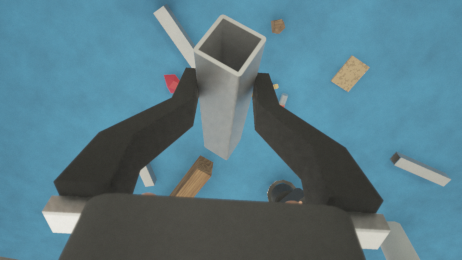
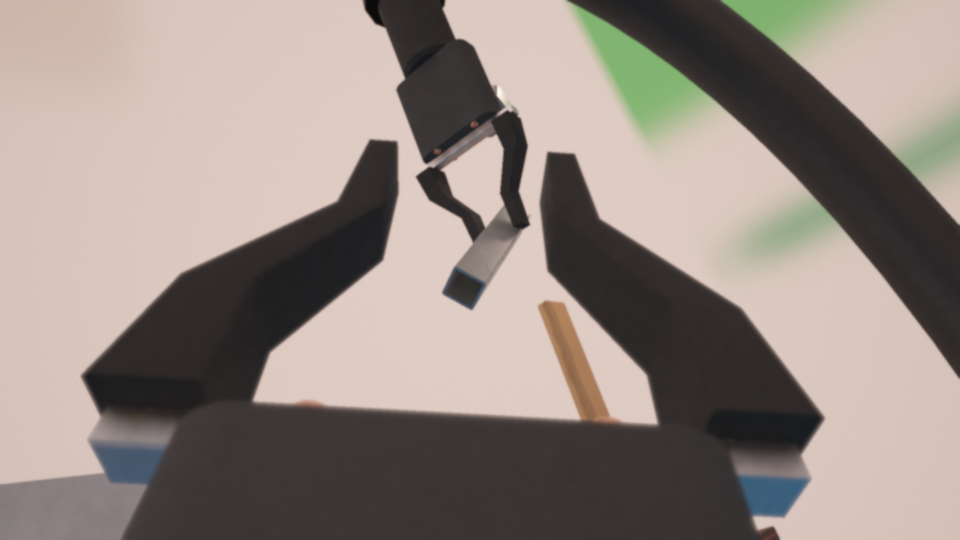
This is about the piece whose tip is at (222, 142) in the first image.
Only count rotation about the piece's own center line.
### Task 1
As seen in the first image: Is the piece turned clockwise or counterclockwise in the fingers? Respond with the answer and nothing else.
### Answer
Clockwise
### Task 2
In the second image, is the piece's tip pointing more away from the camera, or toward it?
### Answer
Toward
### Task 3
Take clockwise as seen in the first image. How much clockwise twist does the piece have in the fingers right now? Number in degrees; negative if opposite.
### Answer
+28.9
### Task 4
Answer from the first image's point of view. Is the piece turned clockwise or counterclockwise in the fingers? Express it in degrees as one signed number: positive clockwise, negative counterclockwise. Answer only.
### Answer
+28.9
